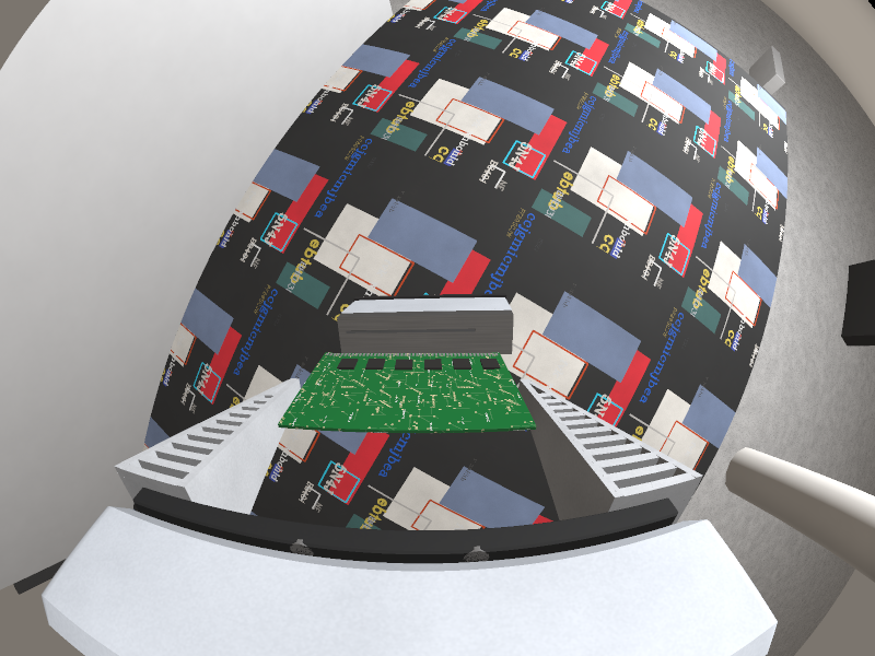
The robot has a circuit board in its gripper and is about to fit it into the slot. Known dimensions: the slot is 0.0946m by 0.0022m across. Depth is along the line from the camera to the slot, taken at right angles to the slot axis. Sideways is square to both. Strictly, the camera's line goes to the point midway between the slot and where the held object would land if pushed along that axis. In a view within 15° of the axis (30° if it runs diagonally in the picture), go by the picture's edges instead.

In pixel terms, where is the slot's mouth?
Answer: (408, 331)
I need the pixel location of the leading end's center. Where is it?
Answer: (411, 354)
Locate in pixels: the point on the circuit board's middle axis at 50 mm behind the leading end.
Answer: (406, 403)
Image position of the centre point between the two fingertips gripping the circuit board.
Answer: (407, 388)
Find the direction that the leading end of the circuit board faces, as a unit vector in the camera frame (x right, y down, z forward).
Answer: [-0.02, -0.33, 0.94]
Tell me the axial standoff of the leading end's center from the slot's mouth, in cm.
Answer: 6.43 cm
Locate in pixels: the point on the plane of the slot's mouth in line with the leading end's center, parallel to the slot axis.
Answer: (423, 319)
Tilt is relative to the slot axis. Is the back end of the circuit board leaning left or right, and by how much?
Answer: Right, 5°
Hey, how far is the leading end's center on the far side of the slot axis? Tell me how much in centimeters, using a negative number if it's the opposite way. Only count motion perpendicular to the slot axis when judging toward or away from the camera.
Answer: -1.21
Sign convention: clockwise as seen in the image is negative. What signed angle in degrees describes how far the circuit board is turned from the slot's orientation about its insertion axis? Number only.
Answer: -2
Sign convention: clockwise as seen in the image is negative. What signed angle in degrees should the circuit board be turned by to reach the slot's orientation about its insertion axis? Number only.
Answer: 2
